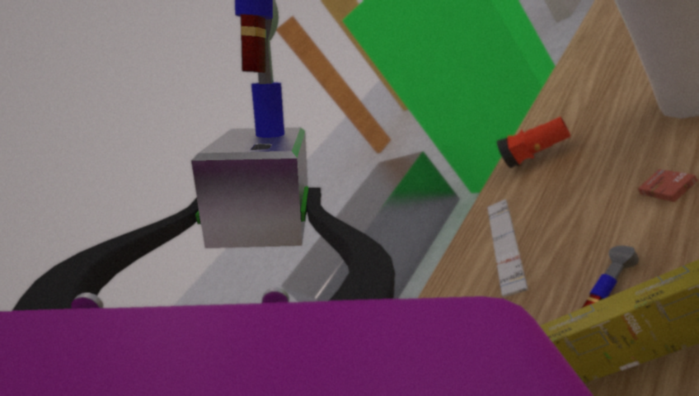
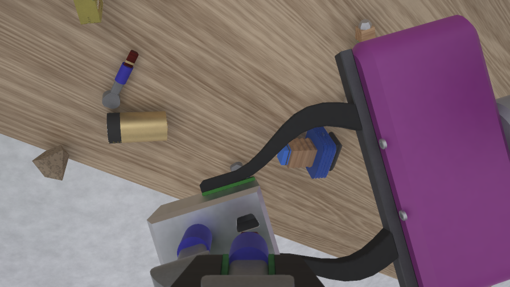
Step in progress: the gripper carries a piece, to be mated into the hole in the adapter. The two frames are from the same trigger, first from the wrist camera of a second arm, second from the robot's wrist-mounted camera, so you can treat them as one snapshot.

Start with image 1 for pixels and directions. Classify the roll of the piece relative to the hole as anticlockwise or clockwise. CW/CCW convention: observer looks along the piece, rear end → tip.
clockwise
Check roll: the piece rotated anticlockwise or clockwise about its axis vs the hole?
clockwise
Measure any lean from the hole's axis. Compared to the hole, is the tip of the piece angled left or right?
Left.
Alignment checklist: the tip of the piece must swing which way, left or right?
right
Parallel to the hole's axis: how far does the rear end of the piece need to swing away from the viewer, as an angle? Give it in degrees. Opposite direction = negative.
-1
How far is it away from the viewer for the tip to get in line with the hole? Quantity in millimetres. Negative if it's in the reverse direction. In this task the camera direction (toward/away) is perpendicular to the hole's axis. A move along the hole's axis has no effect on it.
0
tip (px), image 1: (254, 72)
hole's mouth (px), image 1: (261, 146)
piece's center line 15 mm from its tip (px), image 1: (254, 21)
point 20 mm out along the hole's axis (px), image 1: (256, 86)
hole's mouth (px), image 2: (246, 222)
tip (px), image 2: (249, 239)
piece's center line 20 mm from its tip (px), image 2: (249, 253)
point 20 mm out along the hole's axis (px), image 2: (249, 235)
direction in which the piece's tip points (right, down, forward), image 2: [-0.01, 0.03, 1.00]
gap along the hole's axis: 24 mm
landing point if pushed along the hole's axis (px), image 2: (246, 222)
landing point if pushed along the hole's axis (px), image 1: (261, 146)
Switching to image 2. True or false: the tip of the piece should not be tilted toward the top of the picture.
False
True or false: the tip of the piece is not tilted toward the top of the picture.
True
